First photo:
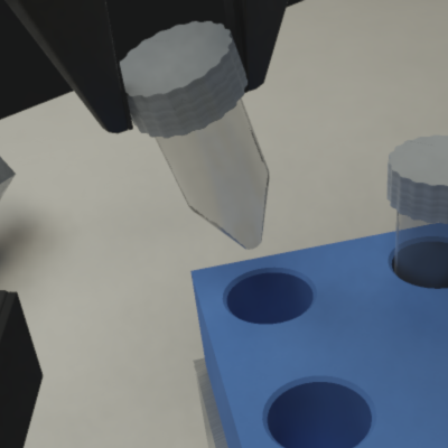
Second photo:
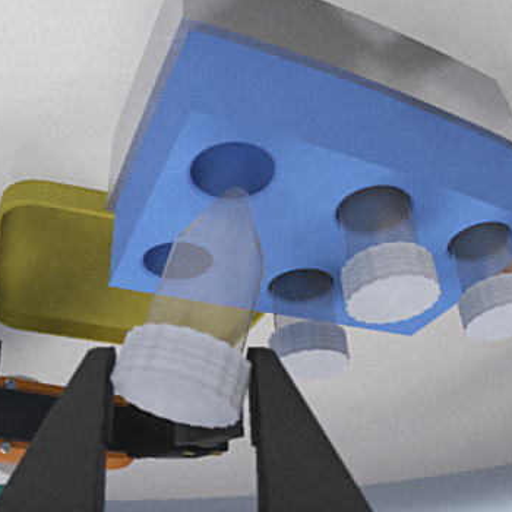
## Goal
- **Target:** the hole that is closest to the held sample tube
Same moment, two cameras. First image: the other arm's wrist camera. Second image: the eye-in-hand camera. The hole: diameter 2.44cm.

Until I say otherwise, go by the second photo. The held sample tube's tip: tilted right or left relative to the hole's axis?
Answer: Right
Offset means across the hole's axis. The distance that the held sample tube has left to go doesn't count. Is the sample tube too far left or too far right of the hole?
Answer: right
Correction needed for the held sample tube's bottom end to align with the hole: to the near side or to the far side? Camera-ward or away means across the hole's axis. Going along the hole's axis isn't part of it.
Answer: Far side
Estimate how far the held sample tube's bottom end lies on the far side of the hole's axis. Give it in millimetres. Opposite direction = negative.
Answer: -7
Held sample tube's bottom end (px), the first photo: (251,242)
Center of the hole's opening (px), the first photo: (269,294)
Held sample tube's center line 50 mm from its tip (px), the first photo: (184,87)
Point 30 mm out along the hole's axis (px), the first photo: (261,200)
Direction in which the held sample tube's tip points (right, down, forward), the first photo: [0.30, 0.62, 0.72]
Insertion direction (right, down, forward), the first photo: [0.08, 0.77, 0.64]
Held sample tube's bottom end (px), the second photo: (237,194)
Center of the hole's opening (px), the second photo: (232,174)
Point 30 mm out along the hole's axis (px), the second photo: (238,263)
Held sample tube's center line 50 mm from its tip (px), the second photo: (184,368)
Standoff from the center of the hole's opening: 14 mm
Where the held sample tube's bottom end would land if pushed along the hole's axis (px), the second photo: (235,156)
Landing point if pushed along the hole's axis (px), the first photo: (255,282)
